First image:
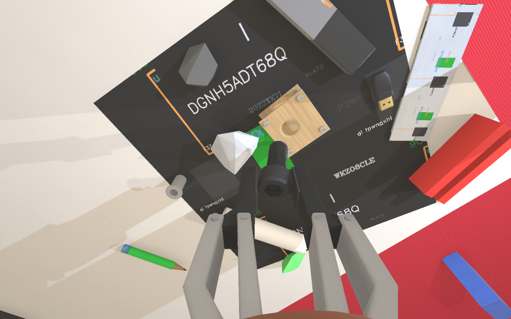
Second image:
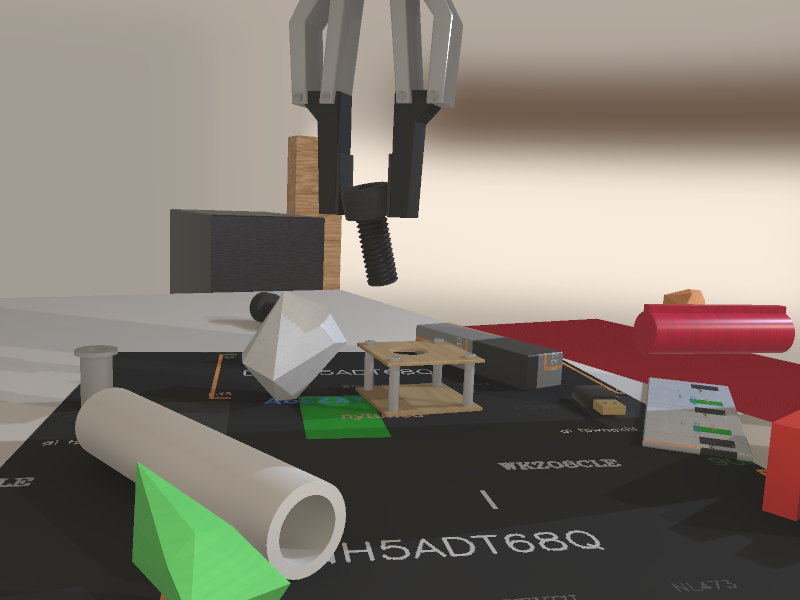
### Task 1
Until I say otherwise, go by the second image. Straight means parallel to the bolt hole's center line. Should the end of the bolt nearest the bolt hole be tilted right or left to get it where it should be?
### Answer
left
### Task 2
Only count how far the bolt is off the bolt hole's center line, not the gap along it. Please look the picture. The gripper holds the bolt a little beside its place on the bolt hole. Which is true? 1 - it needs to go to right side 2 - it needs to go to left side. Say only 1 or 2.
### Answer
1
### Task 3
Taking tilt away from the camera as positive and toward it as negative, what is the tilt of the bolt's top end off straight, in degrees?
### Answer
-10°
